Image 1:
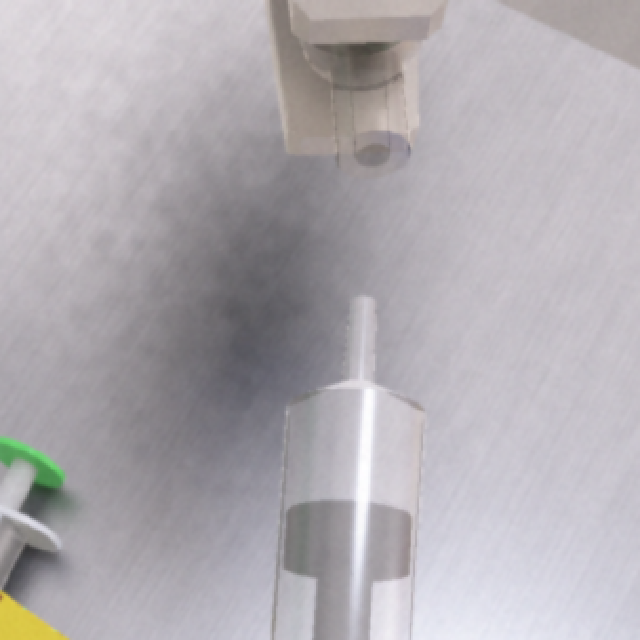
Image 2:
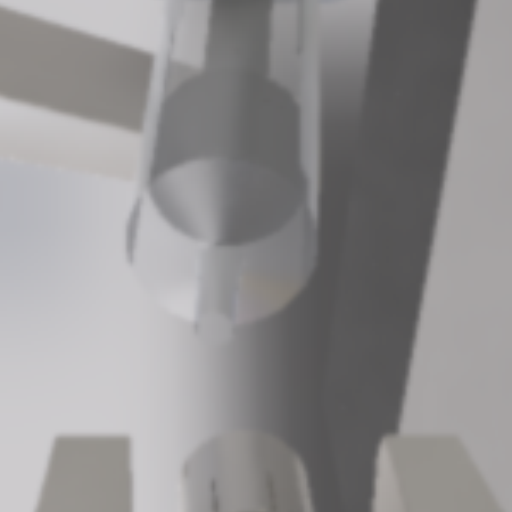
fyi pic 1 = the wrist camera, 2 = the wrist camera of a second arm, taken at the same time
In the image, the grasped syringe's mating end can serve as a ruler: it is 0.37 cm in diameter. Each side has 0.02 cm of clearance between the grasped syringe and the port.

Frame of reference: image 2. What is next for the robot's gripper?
Tilt the grasped syringe's tail end 6.0 deg left and 6.3 deg away from the camera, pivoting on its leading end. Shift the grasped syringe 0.7 mm right and 2.7 mm away from the camera. Then push it straight in.

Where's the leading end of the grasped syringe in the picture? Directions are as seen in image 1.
[363, 302]

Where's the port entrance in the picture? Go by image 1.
[373, 155]

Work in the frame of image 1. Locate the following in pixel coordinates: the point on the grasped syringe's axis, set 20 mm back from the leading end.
[351, 480]

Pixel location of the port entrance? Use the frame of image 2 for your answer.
[242, 486]

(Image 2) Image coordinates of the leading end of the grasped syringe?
[214, 329]

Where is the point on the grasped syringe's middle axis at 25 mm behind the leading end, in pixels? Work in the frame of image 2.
[227, 168]

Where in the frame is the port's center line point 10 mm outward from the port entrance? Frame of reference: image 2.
[233, 414]

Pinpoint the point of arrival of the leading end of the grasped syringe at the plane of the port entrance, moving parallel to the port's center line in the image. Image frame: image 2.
[228, 452]

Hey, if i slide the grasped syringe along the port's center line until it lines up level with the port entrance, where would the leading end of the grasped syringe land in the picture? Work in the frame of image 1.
[351, 150]

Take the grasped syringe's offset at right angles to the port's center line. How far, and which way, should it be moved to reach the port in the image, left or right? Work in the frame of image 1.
2.4 mm right

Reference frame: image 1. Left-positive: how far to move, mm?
-2.4 mm

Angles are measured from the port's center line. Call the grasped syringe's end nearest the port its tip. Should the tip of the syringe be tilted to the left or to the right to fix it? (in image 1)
The tip should be tilted to the left.

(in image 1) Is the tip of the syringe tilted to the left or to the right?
The tip is tilted to the right.
